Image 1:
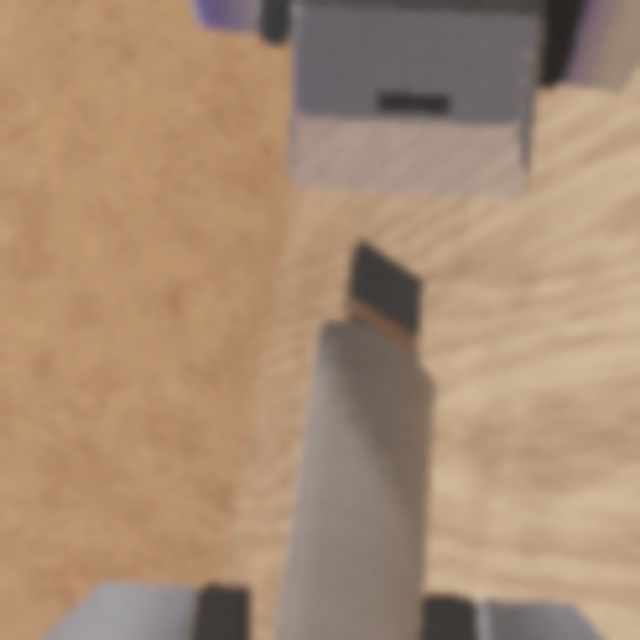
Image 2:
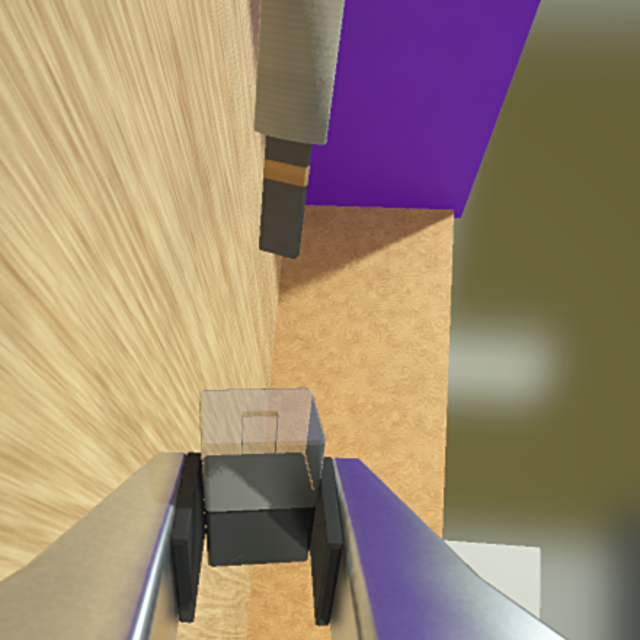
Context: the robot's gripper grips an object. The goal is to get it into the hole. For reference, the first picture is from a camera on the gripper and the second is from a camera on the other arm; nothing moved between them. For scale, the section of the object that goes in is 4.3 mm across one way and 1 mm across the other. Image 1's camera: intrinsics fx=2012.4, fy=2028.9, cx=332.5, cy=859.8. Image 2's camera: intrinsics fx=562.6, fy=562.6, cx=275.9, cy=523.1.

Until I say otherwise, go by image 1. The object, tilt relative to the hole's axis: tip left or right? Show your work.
Tip at [387, 264]
30 mm back along its center line: [355, 582]
If it were straight, that would be at [383, 568]
The difference has a component of 27.5 px left
At about 21.86 px/mm, that's 27.5 / 21.86 = 1.3 mm
Its tail end leans asin(1.3 / 30) = 2° that way, so its tip points right
Answer: right

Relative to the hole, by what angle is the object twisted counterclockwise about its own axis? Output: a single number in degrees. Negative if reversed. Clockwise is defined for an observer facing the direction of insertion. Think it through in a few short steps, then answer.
Across its tip, its midline runs from [356, 244] to [419, 285]
Matched to the hole, that would run from [349, 262] to [425, 267]
So it's rolled about 31° clockwise
Answer: -31

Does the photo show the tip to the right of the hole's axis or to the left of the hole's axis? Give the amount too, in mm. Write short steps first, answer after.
Tip at [387, 264], hole at [413, 103]
Gap along the axis ≈ 19.8 mm
Pushed straight in, it lands at [389, 122]
Its miss has a component of 23.5 px left
Scale that way ≈ 15.73 px/mm
Offset = 23.5 / 15.73 = 1.5 mm
Answer: 1.5 mm left

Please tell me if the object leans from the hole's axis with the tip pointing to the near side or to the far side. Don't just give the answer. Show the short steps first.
If it were straight, the object would be seen about 26° from end-on
It's seen about 28° from end-on
Its tail end leans 28 - 26 = 2° to the far side, so its tip points to the near side
Answer: near side

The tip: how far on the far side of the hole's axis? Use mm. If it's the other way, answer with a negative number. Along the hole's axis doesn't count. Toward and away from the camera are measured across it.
+1.2
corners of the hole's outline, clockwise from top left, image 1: [377, 91], [450, 94], [449, 115], [376, 111]
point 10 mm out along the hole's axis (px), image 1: [413, 170]
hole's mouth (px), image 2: [260, 413]
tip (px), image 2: [278, 253]
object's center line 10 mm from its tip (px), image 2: [288, 142]
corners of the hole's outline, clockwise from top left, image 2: [242, 411], [277, 410], [278, 416], [242, 417]
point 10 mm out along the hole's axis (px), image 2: [263, 343]
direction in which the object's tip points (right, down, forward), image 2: [-0.09, 0.70, 0.70]
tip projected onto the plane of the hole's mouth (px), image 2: [270, 407]

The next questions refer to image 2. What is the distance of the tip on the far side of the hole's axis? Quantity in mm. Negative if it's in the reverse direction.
+1.4

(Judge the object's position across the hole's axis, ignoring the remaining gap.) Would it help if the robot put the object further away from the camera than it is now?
No
